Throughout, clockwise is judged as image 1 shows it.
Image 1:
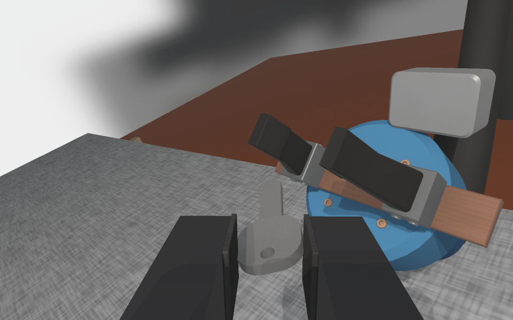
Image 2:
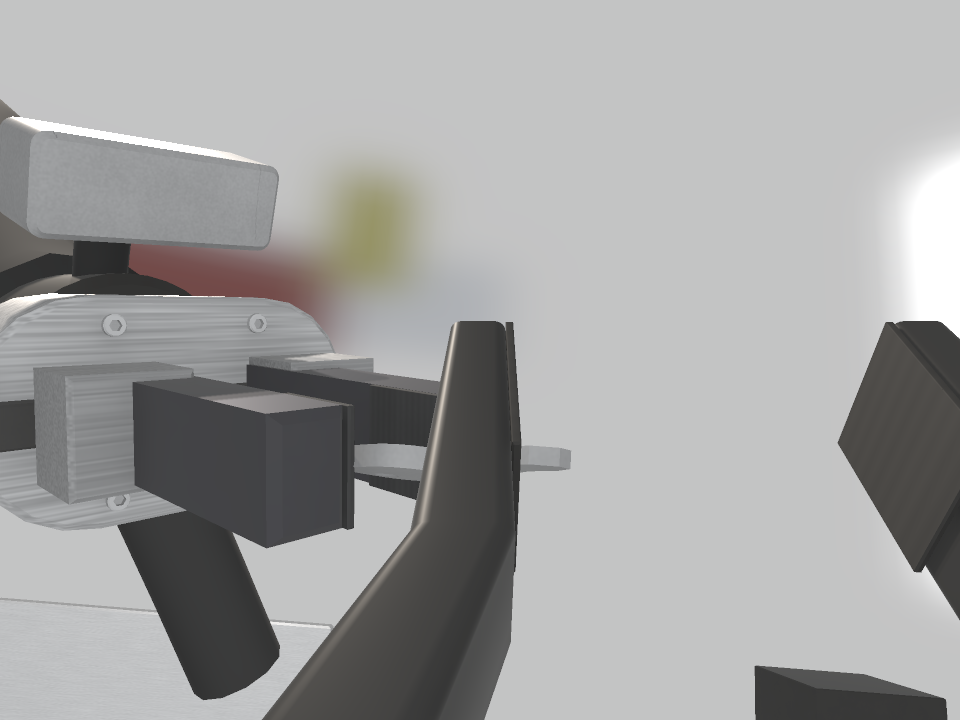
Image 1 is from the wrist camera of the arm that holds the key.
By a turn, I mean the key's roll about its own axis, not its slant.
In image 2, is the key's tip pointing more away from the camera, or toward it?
Toward

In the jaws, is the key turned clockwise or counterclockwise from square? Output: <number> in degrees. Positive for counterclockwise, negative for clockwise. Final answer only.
17
